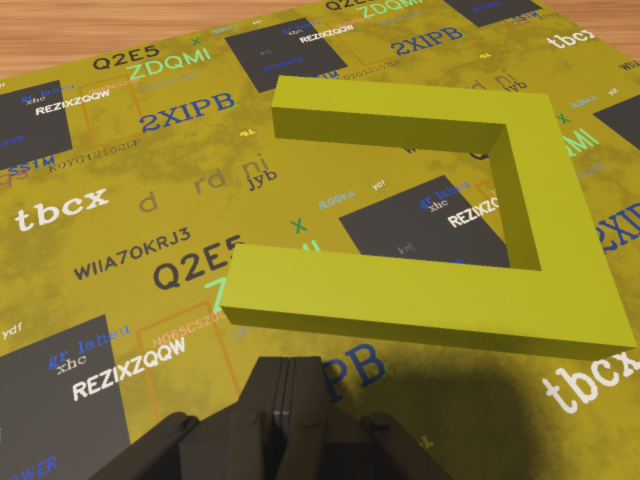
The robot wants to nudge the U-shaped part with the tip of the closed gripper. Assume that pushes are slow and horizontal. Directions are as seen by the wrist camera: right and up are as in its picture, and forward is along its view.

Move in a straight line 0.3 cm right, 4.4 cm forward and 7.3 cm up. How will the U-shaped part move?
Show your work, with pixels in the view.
The push goes from (290, 388) to (306, 178).
In the view, it goes mostly up.
The center of mass is at (438, 196).
The push's line passes left of the center of mass.
Pushing up, left of the center of mass, turns it clockwise.
Answer: It slides, and turns clockwise by about 35° (seen from above).

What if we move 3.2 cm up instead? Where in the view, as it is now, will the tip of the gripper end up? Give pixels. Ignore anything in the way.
(290, 285)

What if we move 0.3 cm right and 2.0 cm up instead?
(300, 324)

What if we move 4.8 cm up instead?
(290, 235)

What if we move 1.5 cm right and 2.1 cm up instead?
(337, 321)
